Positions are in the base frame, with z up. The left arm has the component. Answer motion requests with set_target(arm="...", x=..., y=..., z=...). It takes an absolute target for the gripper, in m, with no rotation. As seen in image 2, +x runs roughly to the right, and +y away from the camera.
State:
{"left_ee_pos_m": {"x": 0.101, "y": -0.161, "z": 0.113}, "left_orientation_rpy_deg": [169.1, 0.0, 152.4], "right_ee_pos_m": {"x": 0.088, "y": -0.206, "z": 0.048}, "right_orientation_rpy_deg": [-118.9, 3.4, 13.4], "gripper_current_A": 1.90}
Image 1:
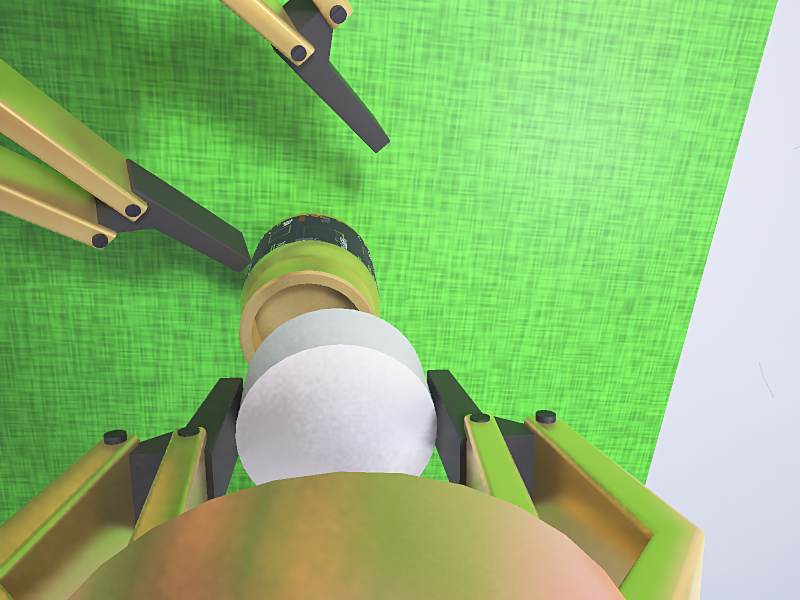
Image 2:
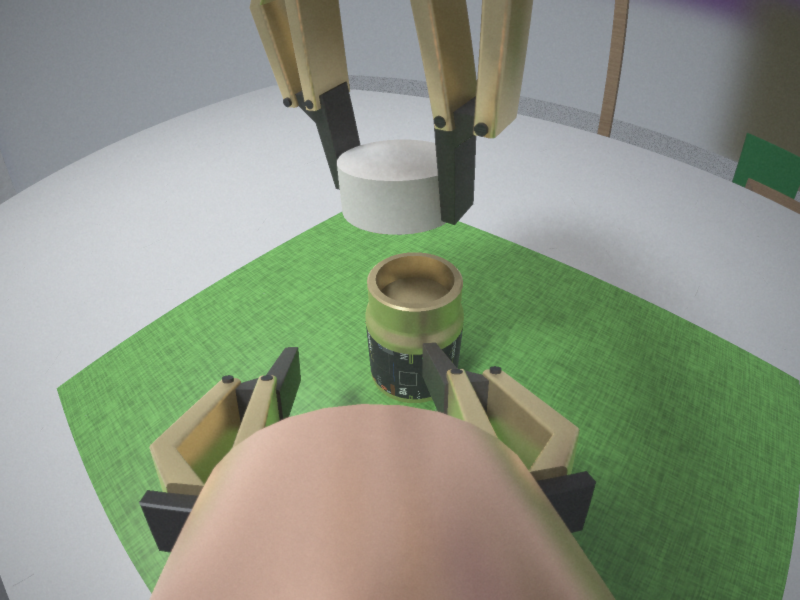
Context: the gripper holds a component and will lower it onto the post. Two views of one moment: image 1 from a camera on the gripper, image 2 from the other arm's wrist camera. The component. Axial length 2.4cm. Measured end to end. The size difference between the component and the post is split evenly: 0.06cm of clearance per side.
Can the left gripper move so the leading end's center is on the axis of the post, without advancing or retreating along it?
set_target(arm="left", x=0.109, y=-0.165, z=0.113)
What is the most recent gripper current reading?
1.90 A
